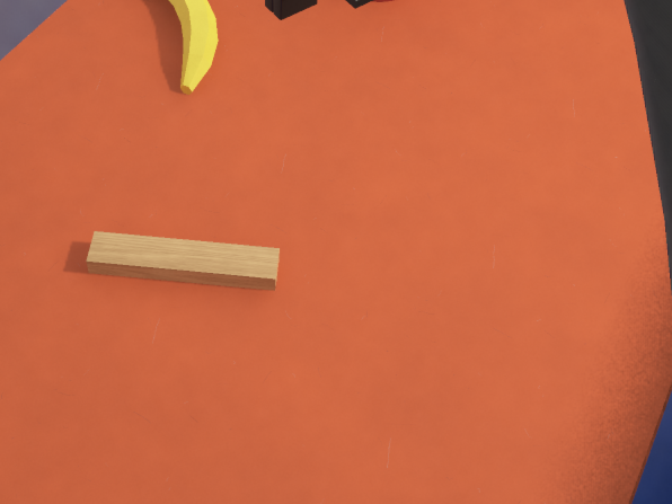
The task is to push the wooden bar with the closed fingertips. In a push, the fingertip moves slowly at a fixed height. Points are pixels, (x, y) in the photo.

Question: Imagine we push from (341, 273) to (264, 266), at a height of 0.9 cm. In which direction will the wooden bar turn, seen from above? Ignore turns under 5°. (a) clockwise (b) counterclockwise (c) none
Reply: c
